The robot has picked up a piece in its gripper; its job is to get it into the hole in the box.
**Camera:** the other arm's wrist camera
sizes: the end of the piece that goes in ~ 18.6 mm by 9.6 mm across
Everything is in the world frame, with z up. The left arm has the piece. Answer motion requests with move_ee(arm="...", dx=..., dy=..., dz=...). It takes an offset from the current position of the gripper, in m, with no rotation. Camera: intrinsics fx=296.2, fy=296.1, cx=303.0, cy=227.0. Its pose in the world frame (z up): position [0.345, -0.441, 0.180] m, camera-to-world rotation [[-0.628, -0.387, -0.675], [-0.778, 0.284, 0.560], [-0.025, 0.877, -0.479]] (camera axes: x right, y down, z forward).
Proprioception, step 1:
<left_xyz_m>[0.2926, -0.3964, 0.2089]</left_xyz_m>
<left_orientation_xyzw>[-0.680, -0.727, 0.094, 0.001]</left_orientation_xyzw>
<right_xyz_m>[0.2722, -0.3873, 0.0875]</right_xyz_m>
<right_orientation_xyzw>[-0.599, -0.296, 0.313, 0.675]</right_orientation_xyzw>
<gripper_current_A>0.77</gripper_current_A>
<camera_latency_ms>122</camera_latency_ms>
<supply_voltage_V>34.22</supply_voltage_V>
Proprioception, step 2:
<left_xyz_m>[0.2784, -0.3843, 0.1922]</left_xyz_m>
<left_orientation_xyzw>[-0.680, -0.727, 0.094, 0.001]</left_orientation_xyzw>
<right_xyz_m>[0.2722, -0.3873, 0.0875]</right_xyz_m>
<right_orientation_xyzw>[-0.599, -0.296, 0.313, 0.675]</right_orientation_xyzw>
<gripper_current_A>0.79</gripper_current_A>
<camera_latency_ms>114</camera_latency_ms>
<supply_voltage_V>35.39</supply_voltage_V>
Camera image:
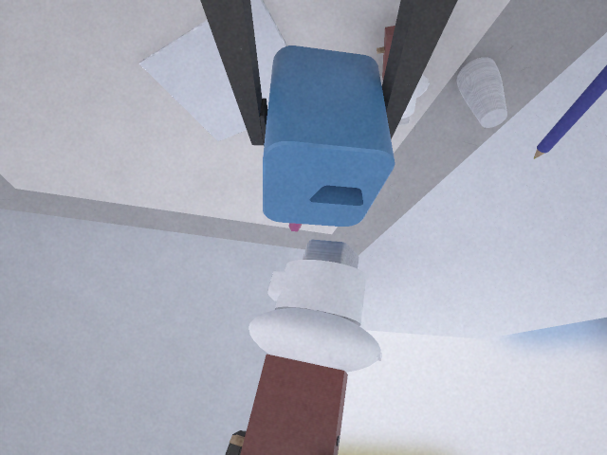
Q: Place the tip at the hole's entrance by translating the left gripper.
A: move_ee(arm="left", dx=-0.0014, dy=-0.0035, dz=-0.0196)

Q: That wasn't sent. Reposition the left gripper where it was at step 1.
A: move_ee(arm="left", dx=0.0142, dy=-0.0121, dz=0.0167)

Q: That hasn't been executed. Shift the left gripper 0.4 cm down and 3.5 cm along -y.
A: move_ee(arm="left", dx=0.0000, dy=-0.0350, dz=-0.0040)

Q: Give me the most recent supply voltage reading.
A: 35.39 V
